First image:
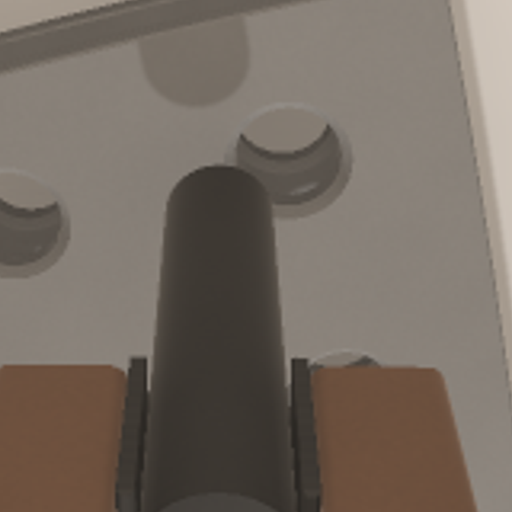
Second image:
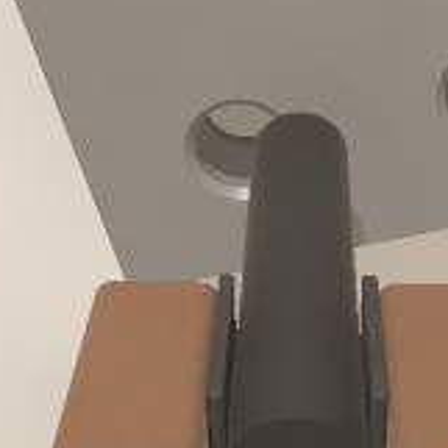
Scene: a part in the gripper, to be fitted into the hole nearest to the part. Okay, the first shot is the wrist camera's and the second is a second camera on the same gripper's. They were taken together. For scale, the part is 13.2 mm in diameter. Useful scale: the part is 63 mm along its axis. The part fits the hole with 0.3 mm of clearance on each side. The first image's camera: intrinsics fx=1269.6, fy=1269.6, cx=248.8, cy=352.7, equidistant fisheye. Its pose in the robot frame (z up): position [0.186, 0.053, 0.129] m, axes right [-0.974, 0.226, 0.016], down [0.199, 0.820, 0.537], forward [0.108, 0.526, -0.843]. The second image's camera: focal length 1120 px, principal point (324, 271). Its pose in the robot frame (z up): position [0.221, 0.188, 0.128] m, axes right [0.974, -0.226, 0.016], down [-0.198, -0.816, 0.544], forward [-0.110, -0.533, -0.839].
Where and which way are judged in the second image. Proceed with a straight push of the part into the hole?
No. Shift the part 8.5 mm left and 4.0 mm to the far side. Then slide it straight in.

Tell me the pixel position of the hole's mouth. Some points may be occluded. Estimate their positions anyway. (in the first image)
(288, 161)

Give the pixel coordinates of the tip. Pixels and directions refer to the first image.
(219, 214)

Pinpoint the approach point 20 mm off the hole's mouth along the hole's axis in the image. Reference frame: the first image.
(296, 233)

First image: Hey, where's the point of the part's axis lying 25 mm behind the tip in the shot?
(218, 318)

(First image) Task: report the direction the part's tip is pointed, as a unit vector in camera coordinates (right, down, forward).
[-0.02, -0.53, 0.85]

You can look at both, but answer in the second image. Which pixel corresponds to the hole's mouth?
(240, 150)

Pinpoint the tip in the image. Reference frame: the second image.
(300, 155)

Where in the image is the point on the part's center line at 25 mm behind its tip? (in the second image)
(299, 252)

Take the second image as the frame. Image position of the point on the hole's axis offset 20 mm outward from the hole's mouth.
(233, 219)

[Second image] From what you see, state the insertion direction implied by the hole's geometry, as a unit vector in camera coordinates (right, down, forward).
[-0.02, -0.54, 0.84]

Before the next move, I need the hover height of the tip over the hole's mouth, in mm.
8.2

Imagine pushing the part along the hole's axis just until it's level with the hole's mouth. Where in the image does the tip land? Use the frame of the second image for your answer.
(300, 129)

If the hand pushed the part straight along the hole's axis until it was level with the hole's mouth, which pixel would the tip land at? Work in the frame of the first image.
(219, 186)
